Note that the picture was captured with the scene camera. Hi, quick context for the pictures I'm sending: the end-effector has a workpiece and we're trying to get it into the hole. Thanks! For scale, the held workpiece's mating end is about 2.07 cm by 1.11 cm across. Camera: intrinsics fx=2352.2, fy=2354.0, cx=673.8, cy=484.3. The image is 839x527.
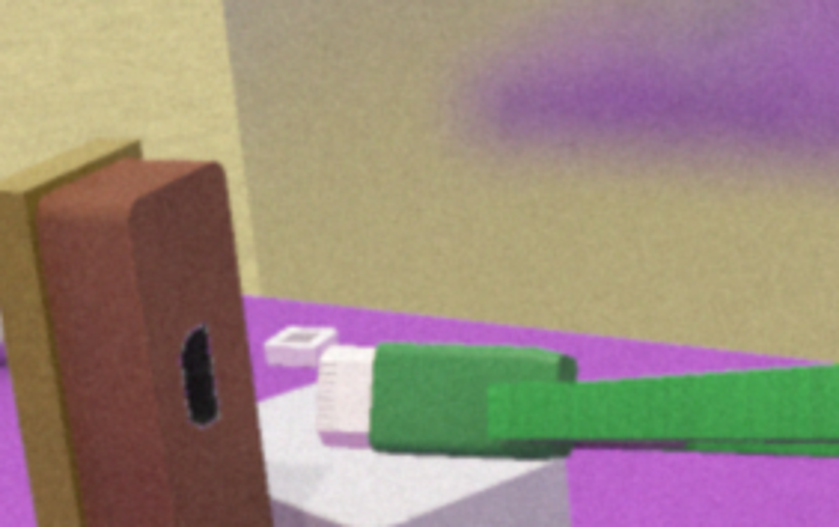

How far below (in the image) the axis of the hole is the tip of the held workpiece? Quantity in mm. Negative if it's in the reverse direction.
+2.0
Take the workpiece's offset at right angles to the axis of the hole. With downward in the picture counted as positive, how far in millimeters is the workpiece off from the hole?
+2.0 mm
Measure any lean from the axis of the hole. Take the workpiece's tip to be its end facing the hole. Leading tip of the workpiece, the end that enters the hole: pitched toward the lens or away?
Toward the lens
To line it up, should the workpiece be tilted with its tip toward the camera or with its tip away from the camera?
Tilt it 4° with its tip away from the camera.
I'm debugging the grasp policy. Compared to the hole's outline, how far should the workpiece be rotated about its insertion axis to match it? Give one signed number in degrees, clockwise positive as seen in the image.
-25°
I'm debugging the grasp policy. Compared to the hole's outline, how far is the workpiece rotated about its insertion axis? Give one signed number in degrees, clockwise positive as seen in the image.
25°
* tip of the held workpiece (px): [328, 396]
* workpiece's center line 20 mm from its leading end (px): [417, 400]
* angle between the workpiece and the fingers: 2 deg
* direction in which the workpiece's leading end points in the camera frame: [-0.96, -0.04, 0.27]
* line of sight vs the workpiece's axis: 66 deg
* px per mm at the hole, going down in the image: 4.7
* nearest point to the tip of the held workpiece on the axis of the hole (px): [328, 387]
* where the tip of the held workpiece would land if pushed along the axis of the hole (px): [198, 388]
